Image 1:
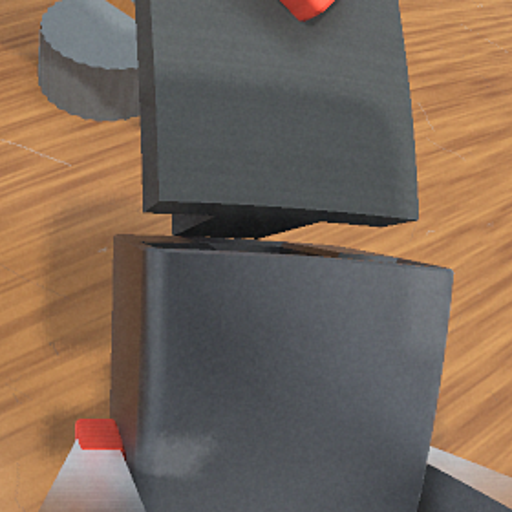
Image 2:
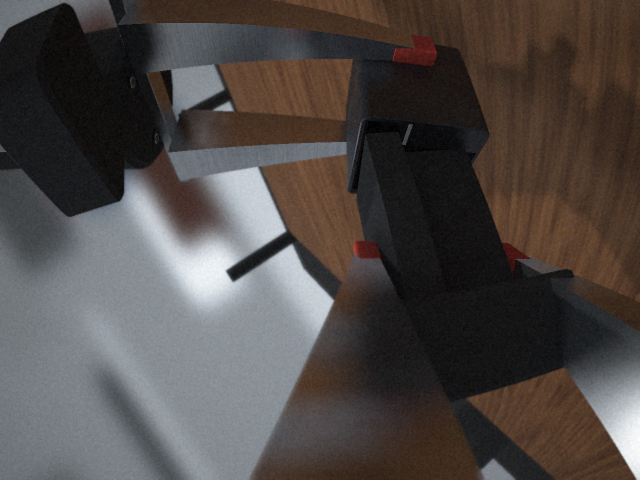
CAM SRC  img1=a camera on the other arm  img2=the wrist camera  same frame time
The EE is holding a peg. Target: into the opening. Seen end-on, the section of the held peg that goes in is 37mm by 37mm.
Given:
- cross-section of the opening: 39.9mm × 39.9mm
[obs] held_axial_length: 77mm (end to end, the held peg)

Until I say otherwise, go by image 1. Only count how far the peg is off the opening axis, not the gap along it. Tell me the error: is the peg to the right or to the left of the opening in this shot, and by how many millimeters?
To the left, 2 millimeters
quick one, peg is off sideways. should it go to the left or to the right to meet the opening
to the right
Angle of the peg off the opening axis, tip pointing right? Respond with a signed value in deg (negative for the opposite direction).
3.6
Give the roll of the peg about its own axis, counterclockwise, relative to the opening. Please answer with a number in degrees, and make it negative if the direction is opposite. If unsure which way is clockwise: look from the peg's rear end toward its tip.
3.1
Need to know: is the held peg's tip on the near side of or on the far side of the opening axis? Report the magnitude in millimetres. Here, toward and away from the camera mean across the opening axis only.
near side, 3 mm
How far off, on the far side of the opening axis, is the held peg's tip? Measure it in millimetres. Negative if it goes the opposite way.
-3
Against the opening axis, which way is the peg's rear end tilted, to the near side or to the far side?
far side
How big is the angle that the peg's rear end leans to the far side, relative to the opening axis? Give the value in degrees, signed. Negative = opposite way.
8.2
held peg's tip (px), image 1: (251, 225)
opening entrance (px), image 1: (265, 245)
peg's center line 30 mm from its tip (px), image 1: (241, 44)
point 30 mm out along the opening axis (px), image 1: (268, 59)
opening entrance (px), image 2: (413, 165)
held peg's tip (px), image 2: (411, 166)
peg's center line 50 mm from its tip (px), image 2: (450, 302)
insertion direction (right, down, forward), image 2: [0.02, -0.90, 0.44]
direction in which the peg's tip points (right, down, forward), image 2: [-0.14, -0.89, 0.44]
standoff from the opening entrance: 3 mm
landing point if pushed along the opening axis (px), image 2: (410, 159)
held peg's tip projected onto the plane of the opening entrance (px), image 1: (250, 245)
